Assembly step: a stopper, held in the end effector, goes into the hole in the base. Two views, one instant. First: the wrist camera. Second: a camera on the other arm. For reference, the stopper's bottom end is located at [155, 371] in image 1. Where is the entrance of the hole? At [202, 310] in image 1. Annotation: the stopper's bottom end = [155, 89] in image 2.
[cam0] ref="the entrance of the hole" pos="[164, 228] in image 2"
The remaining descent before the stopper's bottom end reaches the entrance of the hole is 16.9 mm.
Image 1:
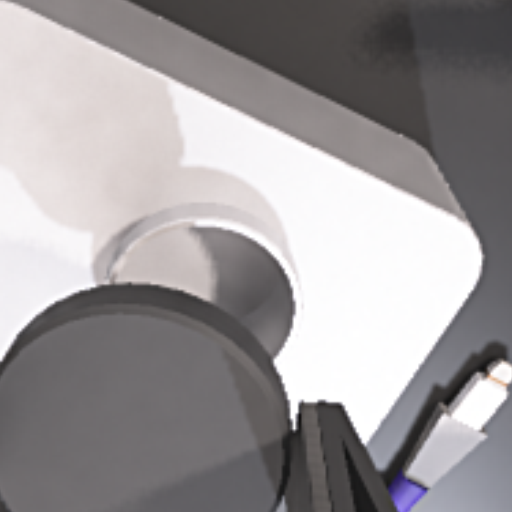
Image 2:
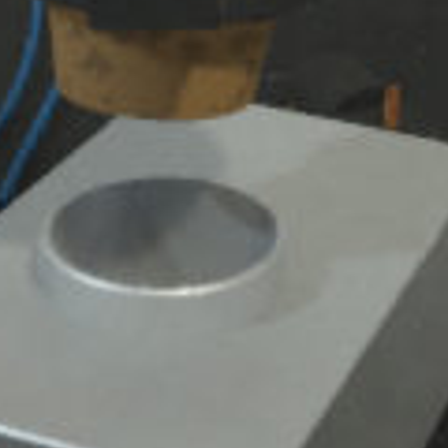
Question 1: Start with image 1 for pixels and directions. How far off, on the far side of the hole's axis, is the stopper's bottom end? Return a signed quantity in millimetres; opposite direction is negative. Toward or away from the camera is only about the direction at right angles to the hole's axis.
1.6
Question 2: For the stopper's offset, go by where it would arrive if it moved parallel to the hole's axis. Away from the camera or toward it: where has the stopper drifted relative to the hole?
Away from it
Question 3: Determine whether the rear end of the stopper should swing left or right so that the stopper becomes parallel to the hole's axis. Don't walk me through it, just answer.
Right
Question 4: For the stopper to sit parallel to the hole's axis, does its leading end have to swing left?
Yes
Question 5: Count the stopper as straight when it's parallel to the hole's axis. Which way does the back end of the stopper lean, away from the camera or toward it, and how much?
Toward the camera, 3 degrees.
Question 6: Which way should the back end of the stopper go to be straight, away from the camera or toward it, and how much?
Away from the camera, 3 degrees.
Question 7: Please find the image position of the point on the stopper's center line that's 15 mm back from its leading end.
[140, 421]
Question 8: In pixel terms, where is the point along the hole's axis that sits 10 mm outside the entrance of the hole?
[202, 341]
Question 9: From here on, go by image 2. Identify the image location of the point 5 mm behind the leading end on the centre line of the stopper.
[158, 52]
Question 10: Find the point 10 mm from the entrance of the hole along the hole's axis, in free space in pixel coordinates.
[166, 160]
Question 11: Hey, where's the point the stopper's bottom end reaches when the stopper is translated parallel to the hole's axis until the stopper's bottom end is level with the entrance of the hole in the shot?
[153, 204]
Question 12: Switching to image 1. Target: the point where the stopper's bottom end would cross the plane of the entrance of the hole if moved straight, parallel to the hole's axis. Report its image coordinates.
[158, 318]
